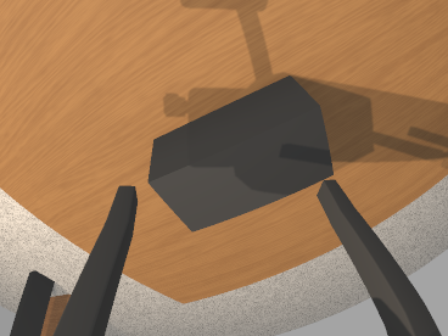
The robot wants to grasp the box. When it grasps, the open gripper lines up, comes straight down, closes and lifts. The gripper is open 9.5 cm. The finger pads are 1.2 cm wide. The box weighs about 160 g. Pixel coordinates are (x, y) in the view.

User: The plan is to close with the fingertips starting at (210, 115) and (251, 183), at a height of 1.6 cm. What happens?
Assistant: It's held firmly, and lifts cleanly.
